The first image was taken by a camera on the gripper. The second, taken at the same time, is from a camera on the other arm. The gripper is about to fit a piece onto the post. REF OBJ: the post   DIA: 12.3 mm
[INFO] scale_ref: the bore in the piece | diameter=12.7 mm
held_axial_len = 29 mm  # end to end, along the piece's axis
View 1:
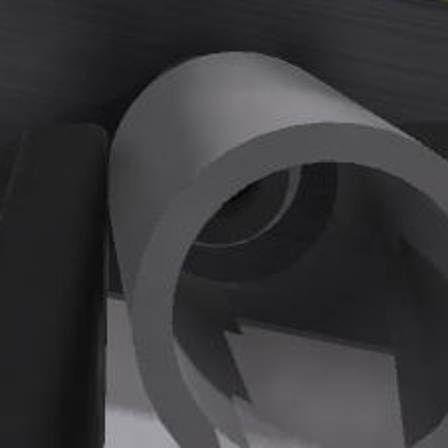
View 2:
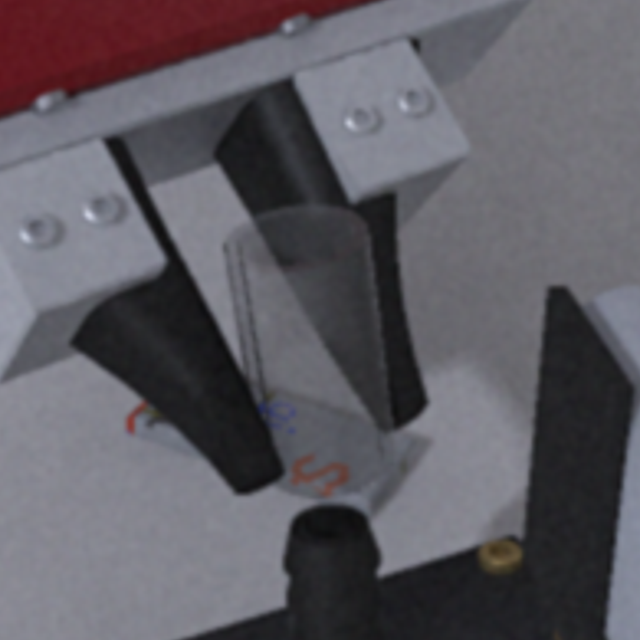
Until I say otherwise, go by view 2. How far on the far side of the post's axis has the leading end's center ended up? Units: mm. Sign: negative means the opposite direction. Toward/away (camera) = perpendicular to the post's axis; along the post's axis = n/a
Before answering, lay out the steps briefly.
Leading end at (328, 460), post at (329, 524)
Gap along the axis ≈ 10.1 mm
Pushed straight on, it lands at (333, 531)
Its miss has a component of 7.5 px to the near side
Scale that way ≈ 4.62 px/mm
Offset = 7.5 / 4.62 = 1.6 mm
Answer: -1.6
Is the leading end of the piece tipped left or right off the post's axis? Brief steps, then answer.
Leading end at (328, 460)
20 mm back along its center line: (306, 312)
If it were straight, that would be at (316, 308)
The difference has a component of 11.1 px left
At about 8.98 px/mm, that's 11.1 / 8.98 = 1.2 mm
Its rear end leans asin(1.2 / 20) = 3° that way, so its leading end points right
Answer: right
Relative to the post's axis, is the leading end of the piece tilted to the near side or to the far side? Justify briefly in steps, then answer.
If it were straight, the piece would be seen about 59° from end-on
It's seen about 56° from end-on
Its rear end leans 59 - 56 = 3° to the near side, so its leading end points to the far side
Answer: far side
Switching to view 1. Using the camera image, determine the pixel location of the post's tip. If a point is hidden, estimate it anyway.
(218, 175)
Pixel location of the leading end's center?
(235, 180)
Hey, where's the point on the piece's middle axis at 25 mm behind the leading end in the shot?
(308, 288)
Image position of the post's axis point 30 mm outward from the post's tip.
(245, 293)
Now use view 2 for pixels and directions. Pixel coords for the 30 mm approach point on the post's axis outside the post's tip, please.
(312, 303)
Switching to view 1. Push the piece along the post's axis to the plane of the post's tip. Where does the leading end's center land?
(227, 152)
